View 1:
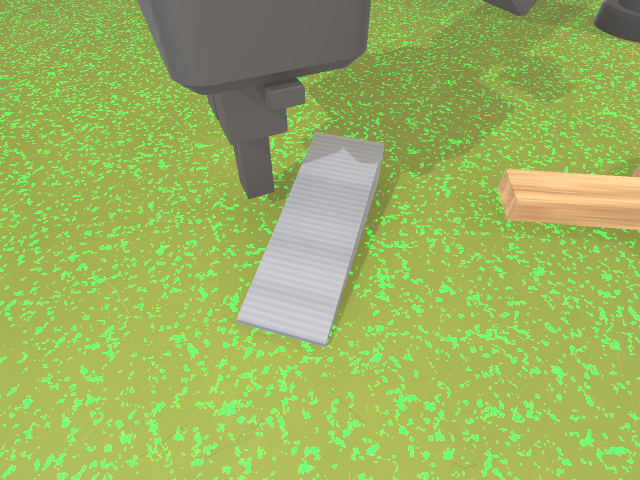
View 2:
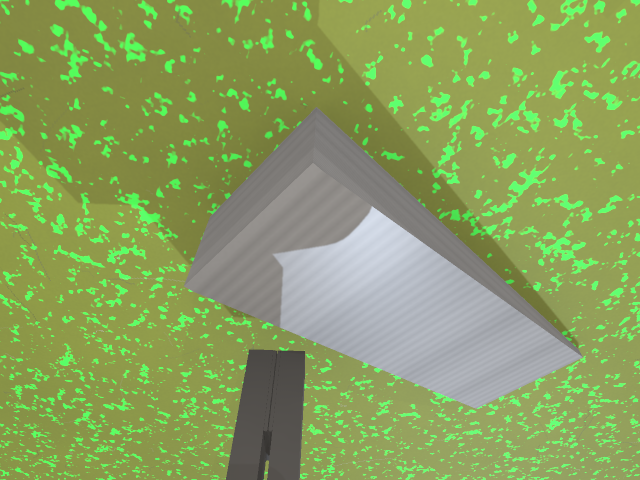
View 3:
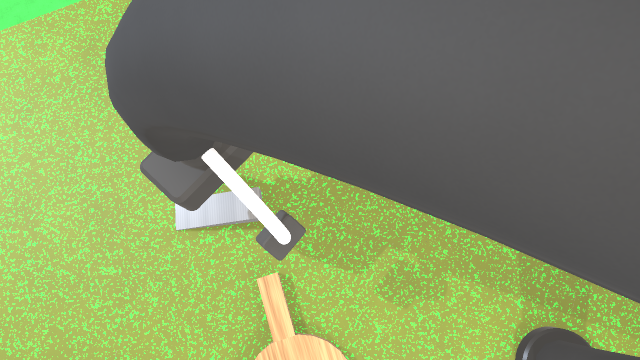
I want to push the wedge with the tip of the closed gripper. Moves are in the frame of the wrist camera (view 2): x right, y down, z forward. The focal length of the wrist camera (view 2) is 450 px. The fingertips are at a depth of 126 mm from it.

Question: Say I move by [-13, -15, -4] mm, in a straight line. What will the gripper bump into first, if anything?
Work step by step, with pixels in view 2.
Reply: Path of the gripper's tip: [277, 366] to [227, 313]
Height above the table: 12 mm to 7 mm
Nothing is in the way.
Answer: Nothing

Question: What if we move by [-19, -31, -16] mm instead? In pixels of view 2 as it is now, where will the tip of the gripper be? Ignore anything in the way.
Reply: [193, 256]

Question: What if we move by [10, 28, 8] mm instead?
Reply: [312, 453]
